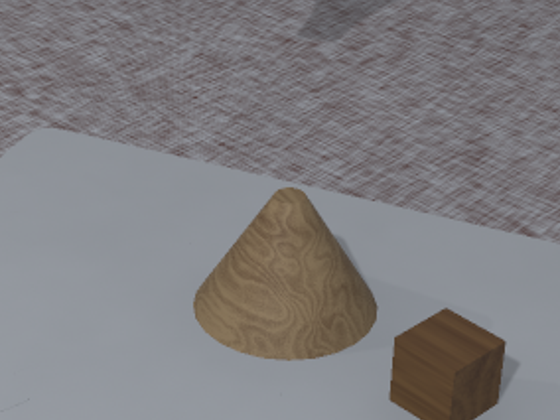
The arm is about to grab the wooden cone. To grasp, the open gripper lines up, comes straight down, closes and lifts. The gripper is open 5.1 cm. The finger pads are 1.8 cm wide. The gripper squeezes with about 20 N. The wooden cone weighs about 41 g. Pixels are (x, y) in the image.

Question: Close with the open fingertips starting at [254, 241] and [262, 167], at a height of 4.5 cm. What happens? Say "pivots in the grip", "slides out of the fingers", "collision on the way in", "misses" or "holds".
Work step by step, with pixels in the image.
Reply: Way in: clear.
The fingers overlap it by 0.2 cm from their tips.
They meet a corner or a slope.
That's too steep for friction to hold.
Answer: slides out of the fingers
